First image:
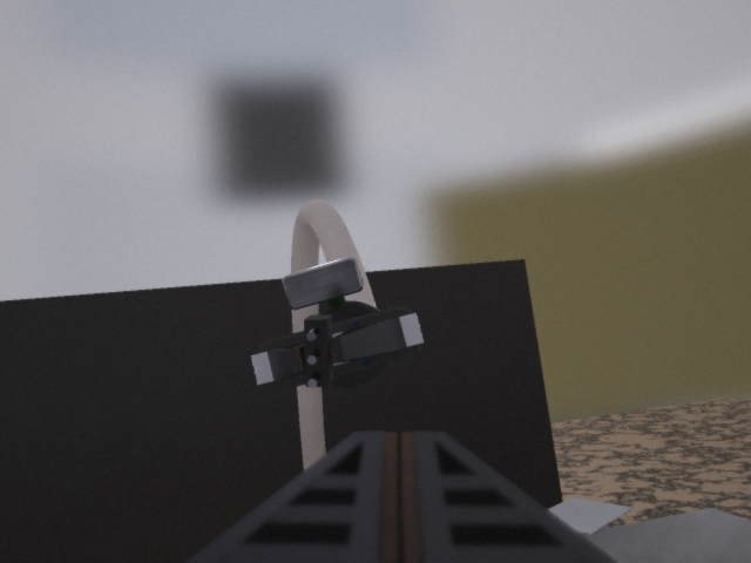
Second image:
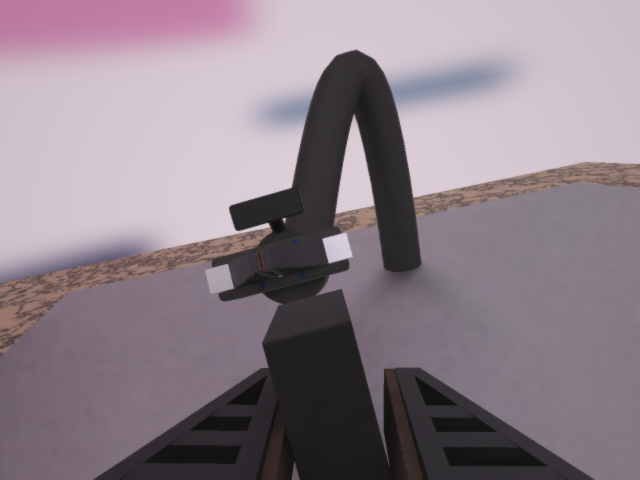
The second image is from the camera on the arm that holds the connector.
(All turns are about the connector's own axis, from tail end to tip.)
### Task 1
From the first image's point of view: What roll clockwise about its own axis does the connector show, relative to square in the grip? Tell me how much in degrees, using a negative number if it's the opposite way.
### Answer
+13.8

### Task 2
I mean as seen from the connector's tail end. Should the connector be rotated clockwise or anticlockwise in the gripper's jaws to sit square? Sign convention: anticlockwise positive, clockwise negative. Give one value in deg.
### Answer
-13.8

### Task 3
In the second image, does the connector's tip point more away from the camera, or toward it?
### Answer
Away

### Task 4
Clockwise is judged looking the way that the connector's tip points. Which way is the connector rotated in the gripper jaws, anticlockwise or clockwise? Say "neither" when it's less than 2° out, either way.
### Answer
Anticlockwise
